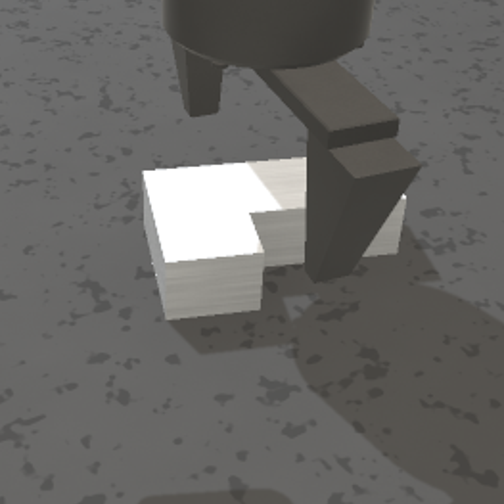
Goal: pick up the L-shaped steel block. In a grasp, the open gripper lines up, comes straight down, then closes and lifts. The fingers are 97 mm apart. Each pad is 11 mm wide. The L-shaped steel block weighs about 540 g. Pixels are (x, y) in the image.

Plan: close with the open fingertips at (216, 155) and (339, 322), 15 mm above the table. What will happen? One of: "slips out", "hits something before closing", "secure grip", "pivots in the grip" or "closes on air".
secure grip
